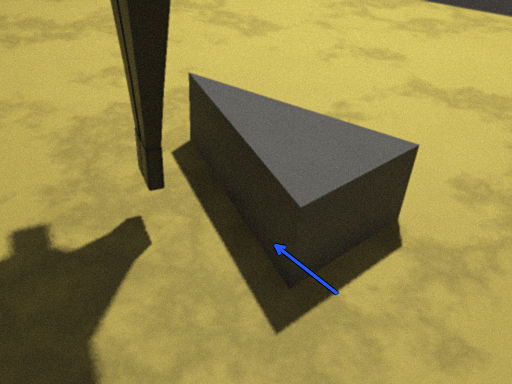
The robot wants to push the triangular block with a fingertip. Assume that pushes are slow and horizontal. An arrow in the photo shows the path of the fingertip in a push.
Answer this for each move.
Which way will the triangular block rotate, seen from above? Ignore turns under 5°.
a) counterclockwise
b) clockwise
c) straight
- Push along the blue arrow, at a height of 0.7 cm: b
